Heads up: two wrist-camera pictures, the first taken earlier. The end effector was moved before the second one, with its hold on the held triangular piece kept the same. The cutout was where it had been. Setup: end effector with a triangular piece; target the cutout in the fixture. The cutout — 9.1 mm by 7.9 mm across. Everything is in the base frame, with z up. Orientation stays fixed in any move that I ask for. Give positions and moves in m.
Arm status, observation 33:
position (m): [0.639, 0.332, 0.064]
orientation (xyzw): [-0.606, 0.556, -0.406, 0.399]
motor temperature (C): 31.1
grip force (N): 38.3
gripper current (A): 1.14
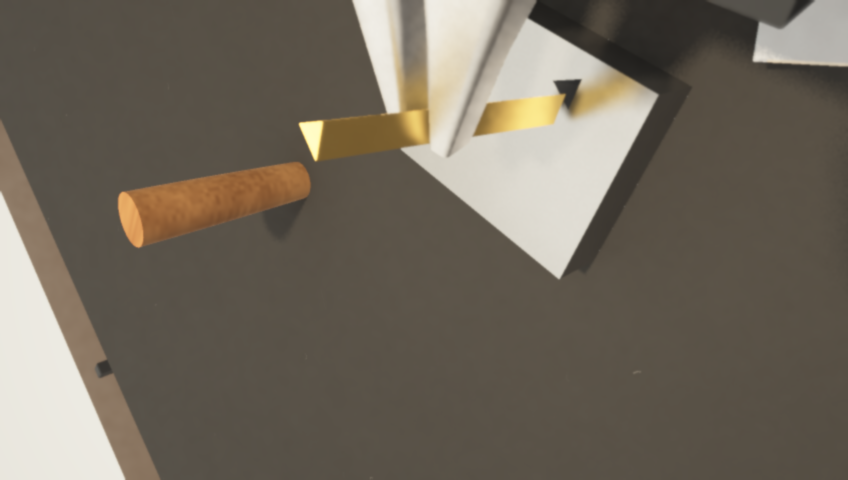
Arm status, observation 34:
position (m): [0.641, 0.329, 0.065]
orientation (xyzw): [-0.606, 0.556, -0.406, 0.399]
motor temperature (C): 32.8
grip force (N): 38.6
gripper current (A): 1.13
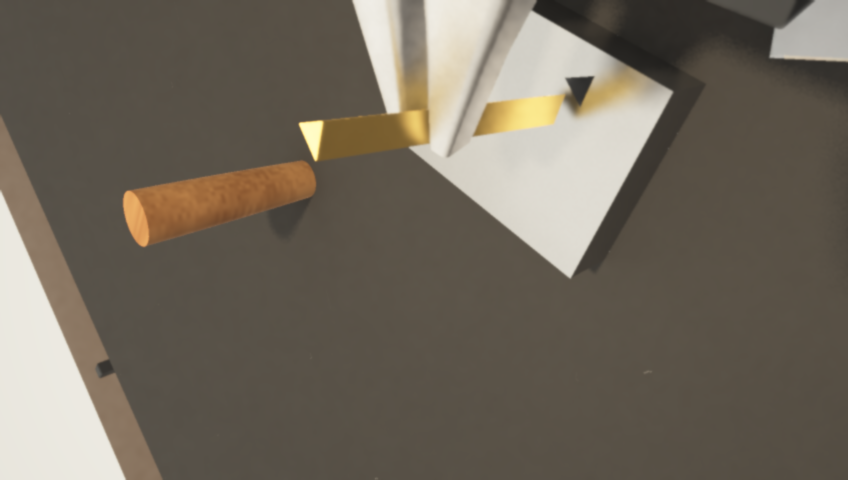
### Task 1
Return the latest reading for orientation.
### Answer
[-0.606, 0.556, -0.406, 0.399]
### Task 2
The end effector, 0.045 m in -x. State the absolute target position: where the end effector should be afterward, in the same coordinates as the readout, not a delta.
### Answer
[0.596, 0.329, 0.065]
